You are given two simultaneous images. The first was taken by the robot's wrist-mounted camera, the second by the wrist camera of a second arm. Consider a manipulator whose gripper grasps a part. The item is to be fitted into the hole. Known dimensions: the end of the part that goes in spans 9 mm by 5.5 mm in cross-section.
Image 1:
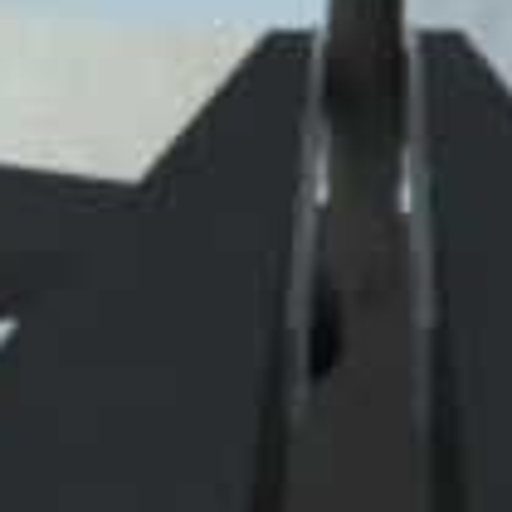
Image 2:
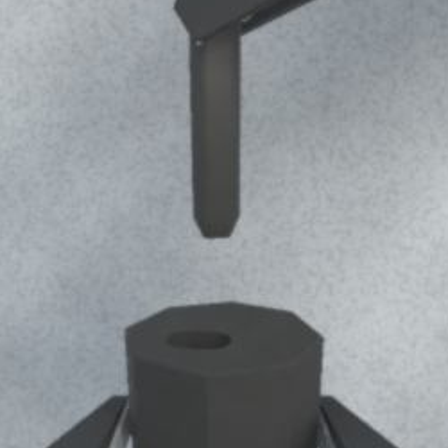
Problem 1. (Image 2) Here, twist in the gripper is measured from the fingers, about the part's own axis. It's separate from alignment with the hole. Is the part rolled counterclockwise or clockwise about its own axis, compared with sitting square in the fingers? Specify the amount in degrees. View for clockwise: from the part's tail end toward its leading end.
21 degrees counterclockwise
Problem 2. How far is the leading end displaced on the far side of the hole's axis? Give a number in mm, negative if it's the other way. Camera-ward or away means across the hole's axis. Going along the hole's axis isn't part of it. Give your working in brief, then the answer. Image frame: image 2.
Image 2: leading end at x=216, y=236, hole at x=199, y=339
Image 1: leading end at x=361, y=282, hole at x=302, y=326
Let g be the gap along the axis, d the offset away from image 2's camera, and s the offset to the right in image 2
s ≈ 3.6 mm
In image 2 it looks 19.4 mm out along the axis: 0.93 g + 0.37 d - 0.01 s = 19.4
In image 1 it looks 6.1 mm across the axis (right is positive): 1.0 d + 0.05 s = 6.1
Solving: g = 18.5 mm, d = 5.9 mm
Answer: +5.9
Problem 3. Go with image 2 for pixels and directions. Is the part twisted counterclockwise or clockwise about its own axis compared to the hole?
Counterclockwise
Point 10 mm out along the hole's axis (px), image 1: x=299, y=290
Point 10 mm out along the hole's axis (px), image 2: x=198, y=289
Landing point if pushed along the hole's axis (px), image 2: x=217, y=328
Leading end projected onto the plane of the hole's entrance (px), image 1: x=360, y=351
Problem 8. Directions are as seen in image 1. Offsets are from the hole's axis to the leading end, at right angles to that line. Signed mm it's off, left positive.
-6.2 mm
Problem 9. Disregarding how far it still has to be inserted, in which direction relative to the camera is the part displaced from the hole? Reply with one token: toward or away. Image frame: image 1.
toward
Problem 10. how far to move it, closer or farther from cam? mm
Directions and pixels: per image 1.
farther, 3.0 mm
